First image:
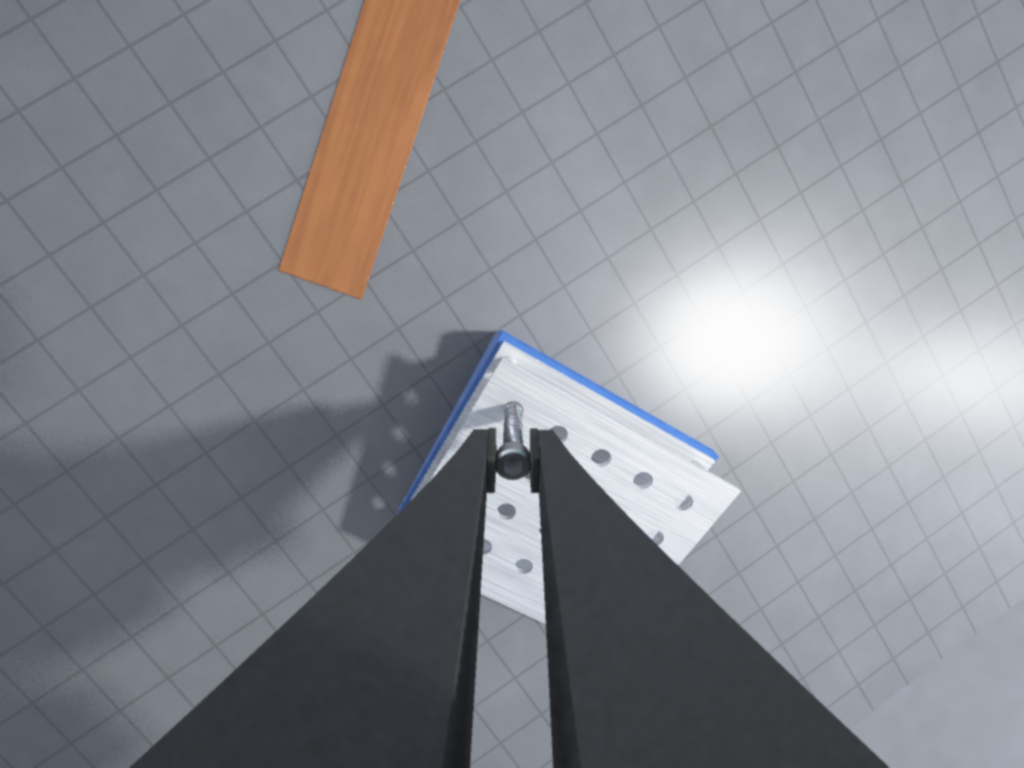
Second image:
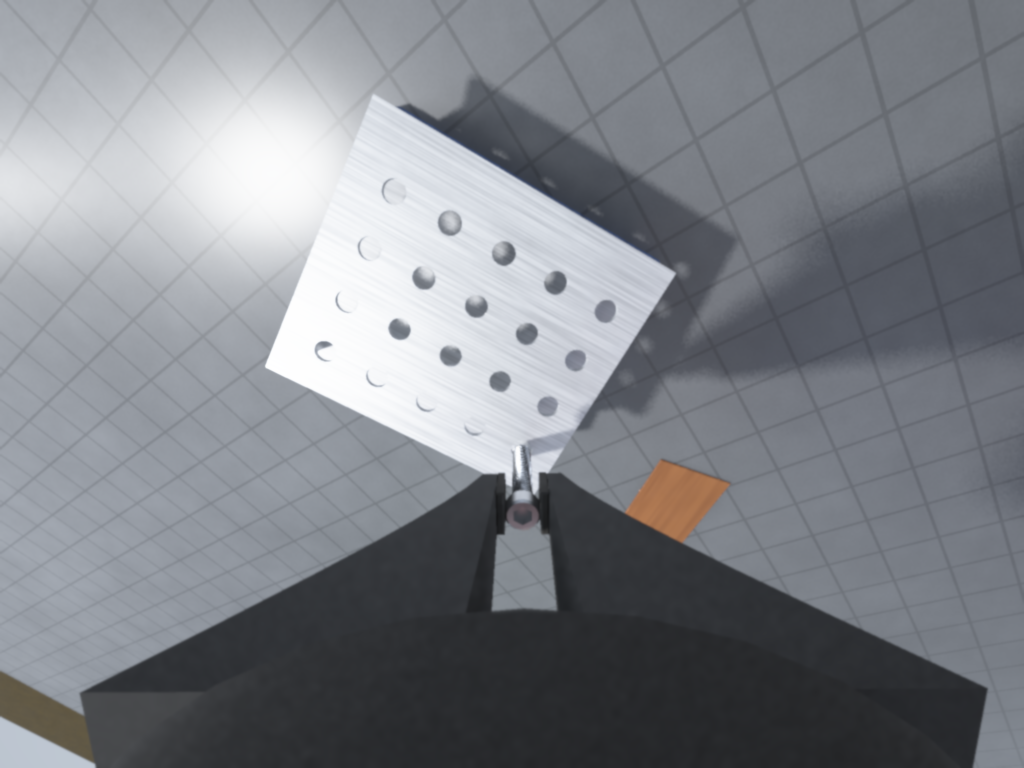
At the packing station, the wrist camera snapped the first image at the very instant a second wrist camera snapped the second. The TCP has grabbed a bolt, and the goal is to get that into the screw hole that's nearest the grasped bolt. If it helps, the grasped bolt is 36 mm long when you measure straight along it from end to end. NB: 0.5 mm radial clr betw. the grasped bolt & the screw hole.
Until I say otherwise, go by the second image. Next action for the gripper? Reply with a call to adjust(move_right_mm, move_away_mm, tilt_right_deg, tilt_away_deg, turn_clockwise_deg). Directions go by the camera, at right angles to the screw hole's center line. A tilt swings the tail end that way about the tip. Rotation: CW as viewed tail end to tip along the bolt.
adjust(0.1, -0.1, 0, 0, 0)
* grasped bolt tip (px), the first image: (513, 412)
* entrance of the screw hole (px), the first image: (513, 410)
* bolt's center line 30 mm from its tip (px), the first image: (513, 454)
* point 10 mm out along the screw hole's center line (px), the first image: (513, 422)
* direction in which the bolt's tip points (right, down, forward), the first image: [0.00, -0.32, 0.95]
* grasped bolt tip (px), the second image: (521, 452)
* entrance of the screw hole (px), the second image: (521, 449)
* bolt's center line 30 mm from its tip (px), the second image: (522, 502)
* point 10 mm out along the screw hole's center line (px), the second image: (522, 464)
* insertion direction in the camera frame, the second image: [0.01, -0.31, 0.95]
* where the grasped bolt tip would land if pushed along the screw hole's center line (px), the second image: (521, 450)
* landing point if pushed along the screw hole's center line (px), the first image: (513, 410)
